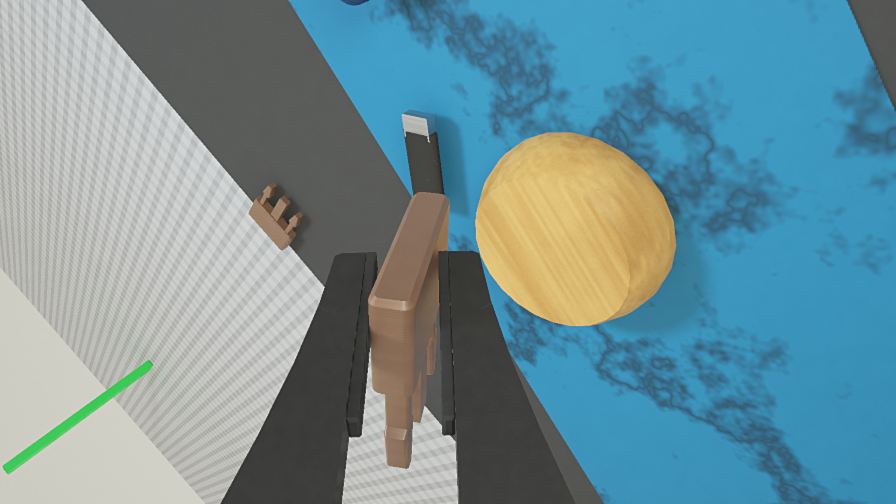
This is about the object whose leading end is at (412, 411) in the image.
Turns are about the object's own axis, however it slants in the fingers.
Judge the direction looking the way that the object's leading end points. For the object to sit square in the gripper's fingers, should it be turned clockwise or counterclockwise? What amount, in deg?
counterclockwise, 11 deg

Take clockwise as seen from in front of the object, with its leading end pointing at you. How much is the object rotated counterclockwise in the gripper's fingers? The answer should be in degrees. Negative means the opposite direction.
11

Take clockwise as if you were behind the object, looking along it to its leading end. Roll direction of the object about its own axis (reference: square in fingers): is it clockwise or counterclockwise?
clockwise

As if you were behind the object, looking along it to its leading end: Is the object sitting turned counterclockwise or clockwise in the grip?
clockwise

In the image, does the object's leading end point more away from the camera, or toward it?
away
